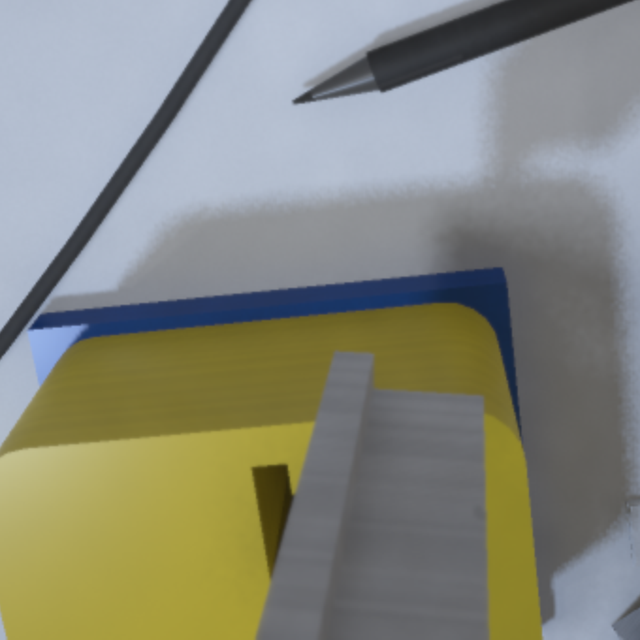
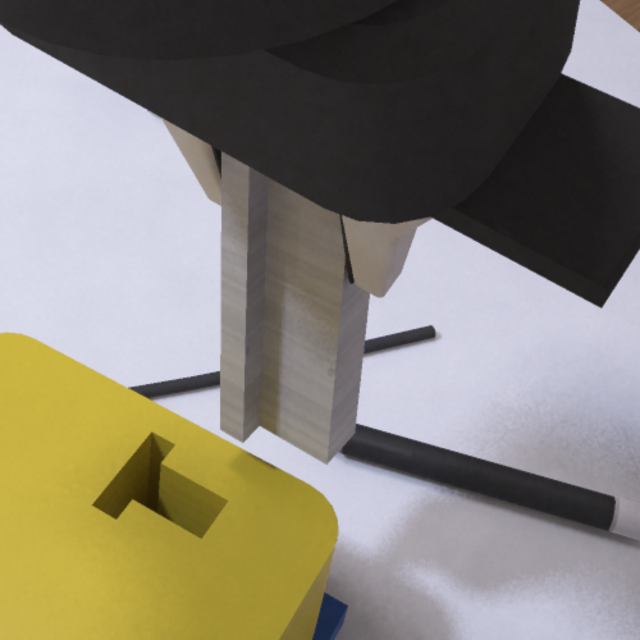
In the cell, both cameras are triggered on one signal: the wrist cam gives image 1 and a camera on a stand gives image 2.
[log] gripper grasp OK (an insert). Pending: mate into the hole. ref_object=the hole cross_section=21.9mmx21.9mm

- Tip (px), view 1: (408, 422)
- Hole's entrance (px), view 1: (327, 519)
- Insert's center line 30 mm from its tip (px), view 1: (391, 573)
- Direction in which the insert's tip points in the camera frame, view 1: [0.12, -0.22, 0.97]
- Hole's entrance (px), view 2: (168, 492)
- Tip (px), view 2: (295, 422)
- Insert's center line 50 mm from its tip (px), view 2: (307, 230)
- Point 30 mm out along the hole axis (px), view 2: (176, 394)
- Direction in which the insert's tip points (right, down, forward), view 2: [0.03, 0.80, 0.59]
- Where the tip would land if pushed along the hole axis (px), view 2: (289, 452)
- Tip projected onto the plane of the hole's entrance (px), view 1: (406, 386)

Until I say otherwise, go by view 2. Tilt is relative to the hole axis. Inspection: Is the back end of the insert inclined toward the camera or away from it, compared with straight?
The back end is inclined 2° away from the camera.

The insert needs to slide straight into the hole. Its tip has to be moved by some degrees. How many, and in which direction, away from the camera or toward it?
2 degrees, away from the camera.

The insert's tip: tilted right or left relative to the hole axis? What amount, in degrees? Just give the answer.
Right, 5°

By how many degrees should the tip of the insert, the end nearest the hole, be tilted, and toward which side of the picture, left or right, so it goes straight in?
5° to the left

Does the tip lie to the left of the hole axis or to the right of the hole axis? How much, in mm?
Right, 23.3 mm

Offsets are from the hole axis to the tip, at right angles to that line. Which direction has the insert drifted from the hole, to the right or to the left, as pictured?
It has drifted to the right.

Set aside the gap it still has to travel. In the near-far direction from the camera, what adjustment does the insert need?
Move it nearer the camera.

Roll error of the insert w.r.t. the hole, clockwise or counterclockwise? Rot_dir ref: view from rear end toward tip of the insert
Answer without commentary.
Clockwise

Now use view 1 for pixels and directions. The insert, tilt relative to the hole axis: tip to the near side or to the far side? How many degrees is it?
Near side, 1°

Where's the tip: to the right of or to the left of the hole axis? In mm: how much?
Right, 12.0 mm
